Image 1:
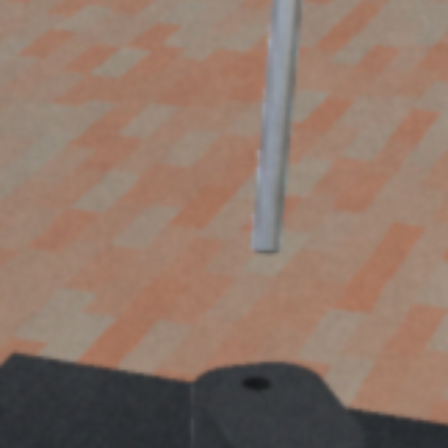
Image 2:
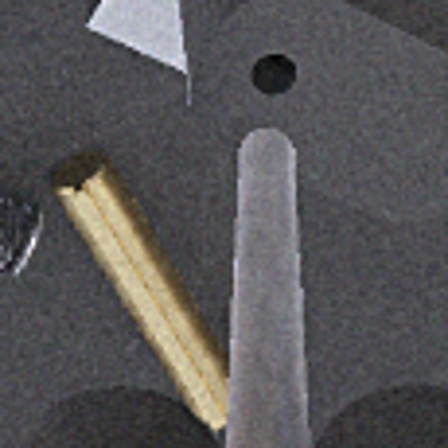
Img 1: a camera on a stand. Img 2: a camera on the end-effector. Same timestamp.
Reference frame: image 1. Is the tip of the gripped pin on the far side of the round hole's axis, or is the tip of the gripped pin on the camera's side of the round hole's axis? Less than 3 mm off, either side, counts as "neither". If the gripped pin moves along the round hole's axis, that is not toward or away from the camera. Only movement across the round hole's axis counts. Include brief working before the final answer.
Image 1: tip at (265, 251), round hole at (257, 383)
Image 2: tip at (266, 150), round hole at (274, 74)
Let g be the gap along the axis, d the offset away from image 1's camera, and s the offset to the right in image 1
s ≈ 0.3 mm
In image 1 it looks 25.1 mm out along the axis: 0.9 g + 0.43 d = 25.1
In image 2 it looks 7.7 mm out along the axis: 0.5 g - 0.76 d - 0.41 s = 7.7
Solving: g = 25.0 mm, d = 6.1 mm
Answer: Far side
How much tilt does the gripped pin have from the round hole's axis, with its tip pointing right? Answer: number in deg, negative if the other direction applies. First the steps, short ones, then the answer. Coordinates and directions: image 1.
Tip at (265, 251)
30 mm back along its center line: (279, 96)
If it were straight, that would be at (273, 103)
The difference has a component of 5.7 px right
At about 5.33 px/mm, that's 5.7 / 5.33 = 1.1 mm
Its tail end leans asin(1.1 / 30) = 2° that way, so its tip points left
Answer: -2
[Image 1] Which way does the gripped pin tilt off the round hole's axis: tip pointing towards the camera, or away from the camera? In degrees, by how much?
Towards, 12 degrees
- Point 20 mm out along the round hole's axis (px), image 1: (262, 288)
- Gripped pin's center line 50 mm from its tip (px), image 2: (267, 418)
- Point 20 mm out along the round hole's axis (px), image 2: (294, 161)
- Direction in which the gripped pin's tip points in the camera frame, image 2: [-0.02, -0.24, 0.97]
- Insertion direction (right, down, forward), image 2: [-0.12, -0.42, 0.90]
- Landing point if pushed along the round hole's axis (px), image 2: (244, 42)
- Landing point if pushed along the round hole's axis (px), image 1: (259, 370)
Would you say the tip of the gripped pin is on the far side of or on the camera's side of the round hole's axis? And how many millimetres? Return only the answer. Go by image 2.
Camera's side, 5.4 mm
